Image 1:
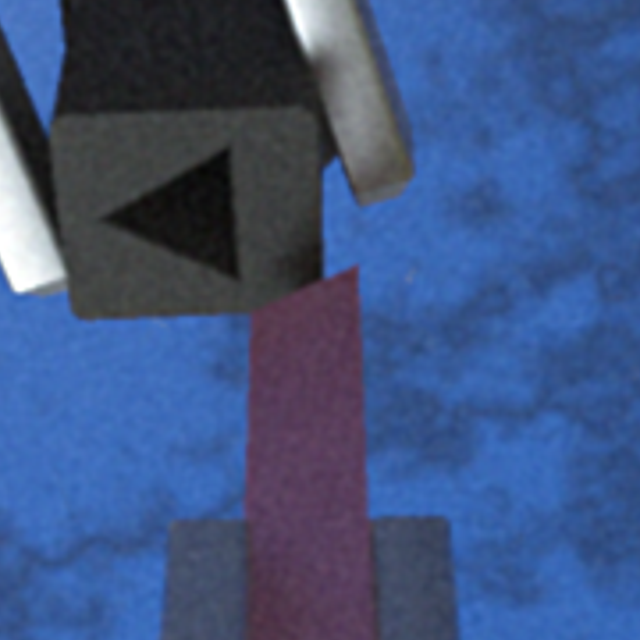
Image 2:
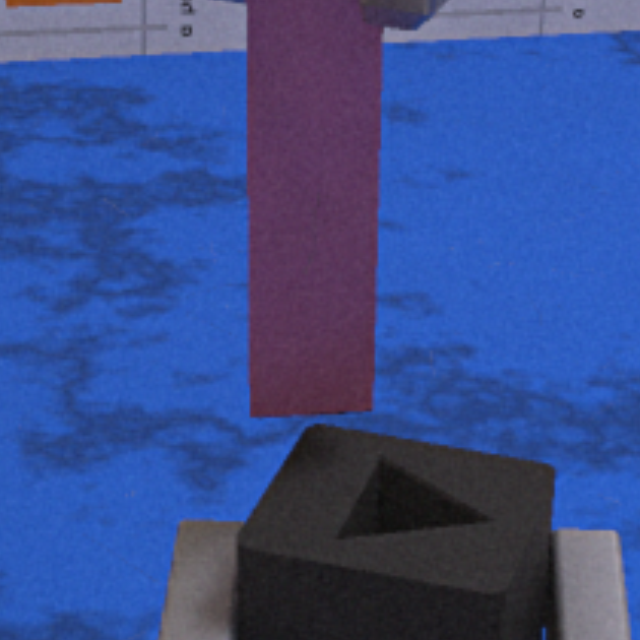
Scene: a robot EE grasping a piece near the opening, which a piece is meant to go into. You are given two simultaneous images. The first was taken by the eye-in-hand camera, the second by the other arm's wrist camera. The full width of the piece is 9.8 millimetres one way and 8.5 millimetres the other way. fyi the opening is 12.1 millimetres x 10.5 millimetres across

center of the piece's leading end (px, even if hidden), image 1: (320, 311)
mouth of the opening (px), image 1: (190, 216)
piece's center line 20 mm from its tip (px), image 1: (322, 446)
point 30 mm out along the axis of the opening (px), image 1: (174, 422)
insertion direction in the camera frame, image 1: [-0.09, -0.52, 0.85]
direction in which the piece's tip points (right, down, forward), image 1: [-0.09, -0.51, 0.86]
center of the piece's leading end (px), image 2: (307, 400)
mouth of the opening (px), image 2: (401, 503)
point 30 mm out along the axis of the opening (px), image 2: (416, 146)
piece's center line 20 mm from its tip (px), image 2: (309, 174)
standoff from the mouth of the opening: 3.1 mm
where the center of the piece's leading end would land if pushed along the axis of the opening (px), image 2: (307, 432)
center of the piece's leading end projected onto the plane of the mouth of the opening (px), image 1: (320, 292)
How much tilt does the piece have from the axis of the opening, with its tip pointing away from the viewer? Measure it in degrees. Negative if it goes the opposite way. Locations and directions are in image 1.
1
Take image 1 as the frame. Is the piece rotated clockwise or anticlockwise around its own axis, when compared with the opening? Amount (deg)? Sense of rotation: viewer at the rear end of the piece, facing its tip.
clockwise, 5°
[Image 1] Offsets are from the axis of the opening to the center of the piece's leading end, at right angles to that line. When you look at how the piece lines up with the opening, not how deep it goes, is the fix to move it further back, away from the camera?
No
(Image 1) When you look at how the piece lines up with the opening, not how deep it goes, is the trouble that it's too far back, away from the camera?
Yes
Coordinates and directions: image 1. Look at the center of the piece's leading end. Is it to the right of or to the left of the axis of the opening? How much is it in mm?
right, 10.7 mm
